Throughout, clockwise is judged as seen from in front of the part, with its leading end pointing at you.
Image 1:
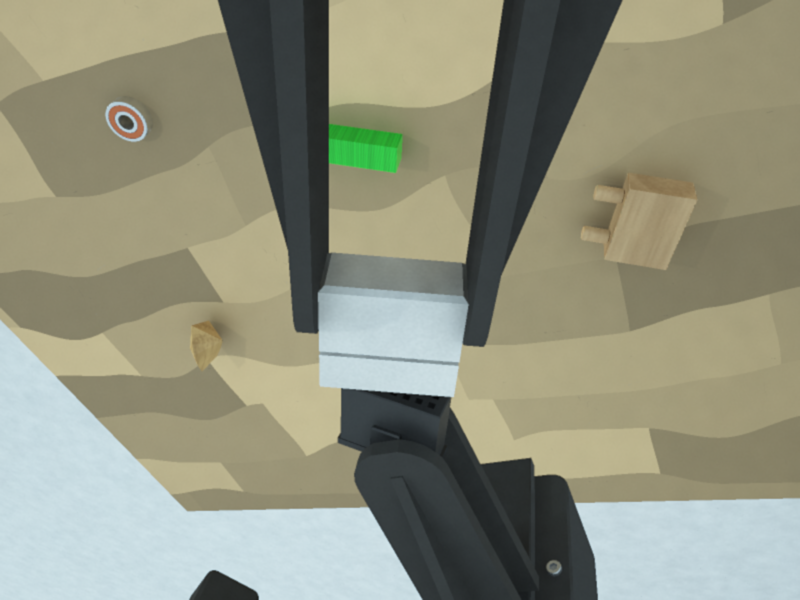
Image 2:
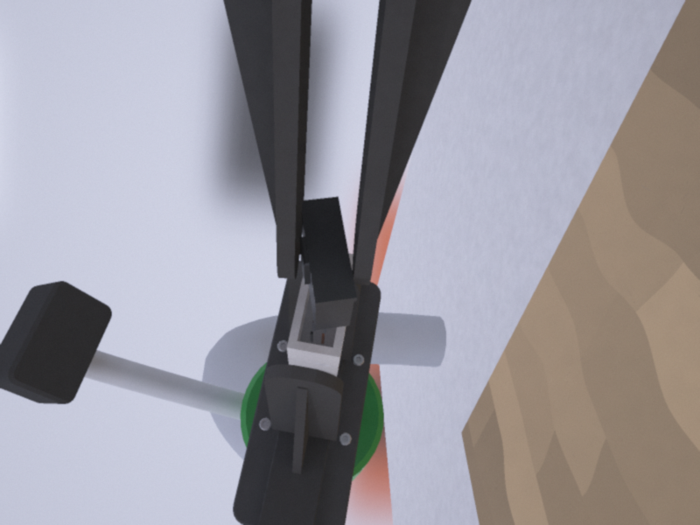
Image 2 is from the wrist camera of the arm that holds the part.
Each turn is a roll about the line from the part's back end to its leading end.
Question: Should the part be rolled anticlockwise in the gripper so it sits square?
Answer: yes
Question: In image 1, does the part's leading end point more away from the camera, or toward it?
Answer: toward
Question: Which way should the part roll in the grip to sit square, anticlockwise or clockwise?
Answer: anticlockwise
